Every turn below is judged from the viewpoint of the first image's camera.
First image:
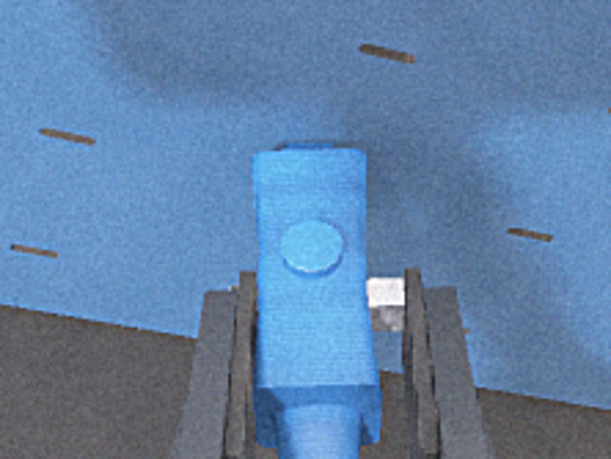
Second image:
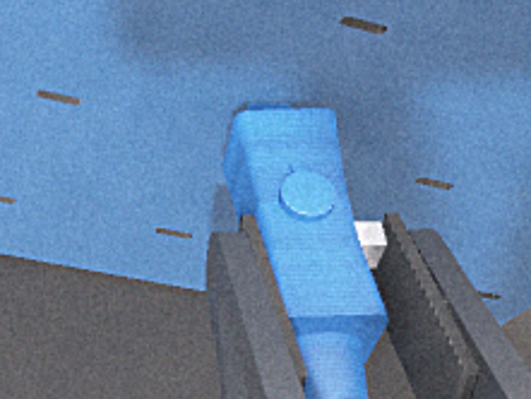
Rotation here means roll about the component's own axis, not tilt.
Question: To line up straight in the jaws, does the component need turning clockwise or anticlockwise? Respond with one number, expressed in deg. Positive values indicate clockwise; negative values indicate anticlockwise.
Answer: 0

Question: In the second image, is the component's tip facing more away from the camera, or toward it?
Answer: away

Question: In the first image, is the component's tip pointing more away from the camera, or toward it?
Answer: away
